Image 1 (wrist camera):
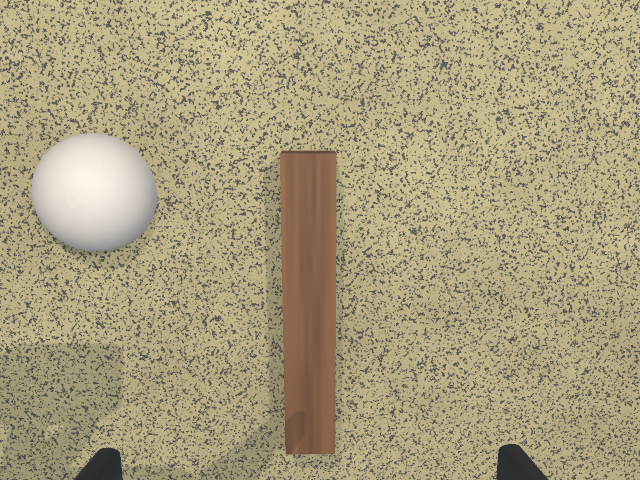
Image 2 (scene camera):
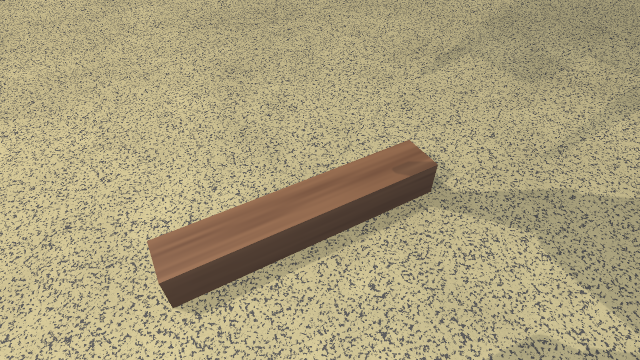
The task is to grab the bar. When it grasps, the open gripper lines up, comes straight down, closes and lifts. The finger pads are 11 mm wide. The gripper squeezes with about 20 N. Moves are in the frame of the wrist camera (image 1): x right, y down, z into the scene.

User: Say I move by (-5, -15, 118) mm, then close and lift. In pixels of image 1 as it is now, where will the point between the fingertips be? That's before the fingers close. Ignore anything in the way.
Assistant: (303, 317)

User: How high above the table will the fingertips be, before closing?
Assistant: 11 mm

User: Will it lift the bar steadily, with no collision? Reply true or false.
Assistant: true
